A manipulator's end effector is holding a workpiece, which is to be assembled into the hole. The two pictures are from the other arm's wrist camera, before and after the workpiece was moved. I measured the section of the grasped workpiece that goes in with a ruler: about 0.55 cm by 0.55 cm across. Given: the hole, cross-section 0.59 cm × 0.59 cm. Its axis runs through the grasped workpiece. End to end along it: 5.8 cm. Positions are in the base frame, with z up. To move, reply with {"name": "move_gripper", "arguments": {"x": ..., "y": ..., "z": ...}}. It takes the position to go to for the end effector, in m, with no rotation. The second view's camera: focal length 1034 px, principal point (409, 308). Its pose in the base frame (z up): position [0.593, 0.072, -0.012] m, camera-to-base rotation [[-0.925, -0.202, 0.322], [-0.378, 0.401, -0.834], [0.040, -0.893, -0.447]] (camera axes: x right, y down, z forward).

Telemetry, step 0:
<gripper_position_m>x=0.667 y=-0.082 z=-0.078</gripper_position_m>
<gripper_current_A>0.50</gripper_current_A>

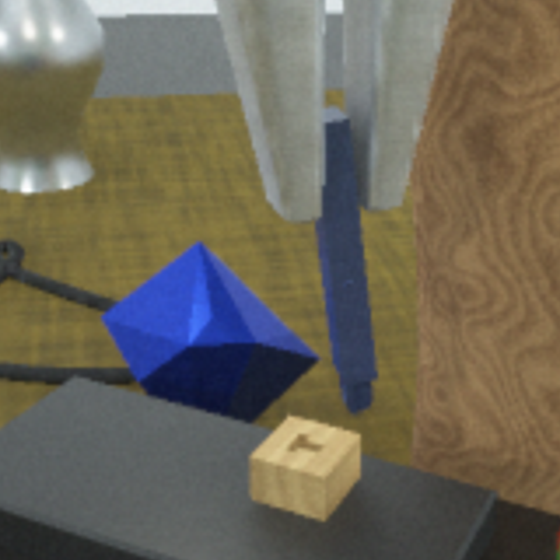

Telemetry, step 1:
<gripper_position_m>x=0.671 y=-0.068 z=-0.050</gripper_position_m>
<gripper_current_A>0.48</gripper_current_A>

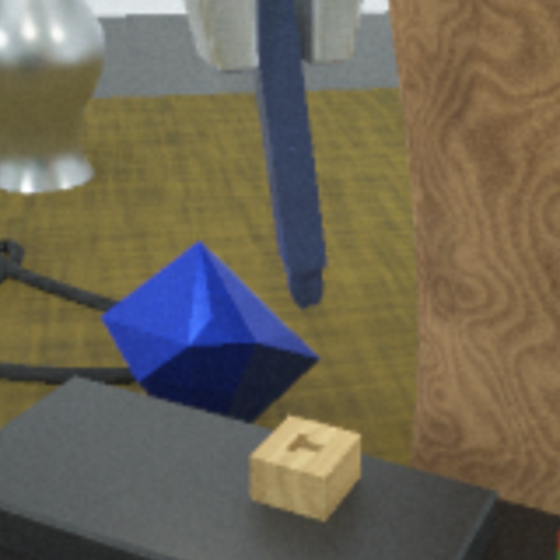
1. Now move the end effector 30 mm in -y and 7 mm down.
{"name": "move_gripper", "arguments": {"x": 0.671, "y": -0.098, "z": -0.057}}

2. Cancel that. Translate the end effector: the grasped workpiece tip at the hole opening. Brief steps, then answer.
Now at x=0.671 y=-0.068 z=-0.050
Move by x=0.000 y=0.001 z=-0.028
x: 0.671 + 0.000 = 0.671
y: -0.068 + 0.001 = -0.067
z: -0.050 - 0.028 = -0.078
Final answer: {"name": "move_gripper", "arguments": {"x": 0.671, "y": -0.067, "z": -0.078}}
